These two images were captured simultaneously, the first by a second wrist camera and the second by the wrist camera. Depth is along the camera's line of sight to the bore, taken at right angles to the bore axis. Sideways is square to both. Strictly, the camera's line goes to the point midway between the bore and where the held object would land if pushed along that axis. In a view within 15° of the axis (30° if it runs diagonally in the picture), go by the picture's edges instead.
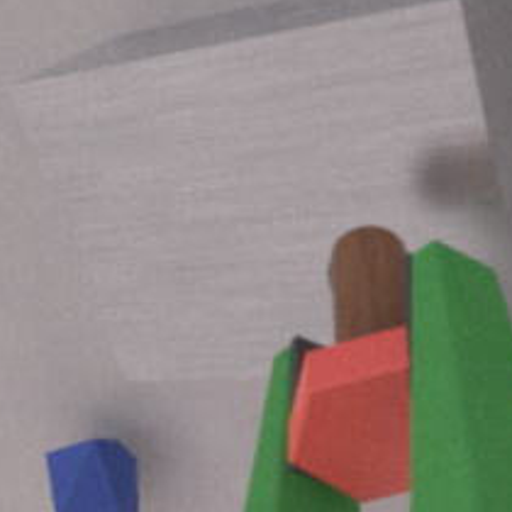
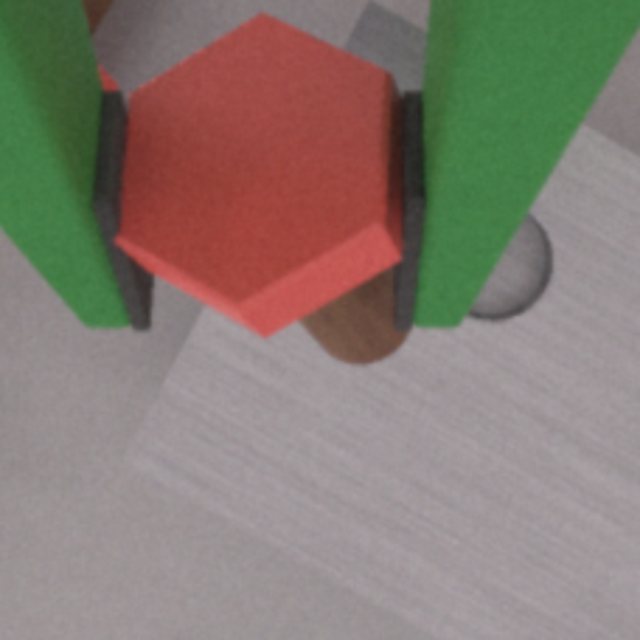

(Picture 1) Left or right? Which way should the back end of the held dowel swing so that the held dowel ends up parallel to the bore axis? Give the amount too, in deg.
left, 25°
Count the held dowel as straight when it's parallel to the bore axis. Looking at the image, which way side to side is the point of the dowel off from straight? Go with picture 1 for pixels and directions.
Left
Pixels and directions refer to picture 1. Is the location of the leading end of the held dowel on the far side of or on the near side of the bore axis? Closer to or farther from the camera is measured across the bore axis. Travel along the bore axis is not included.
near side
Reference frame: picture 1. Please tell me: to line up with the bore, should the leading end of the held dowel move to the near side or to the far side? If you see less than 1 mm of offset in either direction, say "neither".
far side
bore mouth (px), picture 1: (363, 282)
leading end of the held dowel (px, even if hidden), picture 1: (368, 254)
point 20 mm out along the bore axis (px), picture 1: (316, 338)
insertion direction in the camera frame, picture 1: [0.36, -0.49, 0.80]
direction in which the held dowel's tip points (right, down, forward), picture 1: [-0.06, -0.64, 0.77]
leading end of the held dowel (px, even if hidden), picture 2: (364, 315)
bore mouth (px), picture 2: (495, 262)
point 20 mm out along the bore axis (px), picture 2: (508, 271)
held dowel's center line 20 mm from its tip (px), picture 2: (316, 248)
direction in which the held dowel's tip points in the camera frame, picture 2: [0.25, 0.22, 0.94]
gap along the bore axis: 16 mm
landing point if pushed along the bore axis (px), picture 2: (369, 303)
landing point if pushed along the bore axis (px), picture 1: (403, 214)
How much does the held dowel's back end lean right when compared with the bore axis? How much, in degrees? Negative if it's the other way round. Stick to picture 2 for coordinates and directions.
-11
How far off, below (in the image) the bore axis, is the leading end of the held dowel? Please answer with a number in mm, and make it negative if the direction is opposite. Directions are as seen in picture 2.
5
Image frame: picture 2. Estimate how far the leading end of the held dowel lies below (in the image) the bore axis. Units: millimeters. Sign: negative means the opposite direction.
5
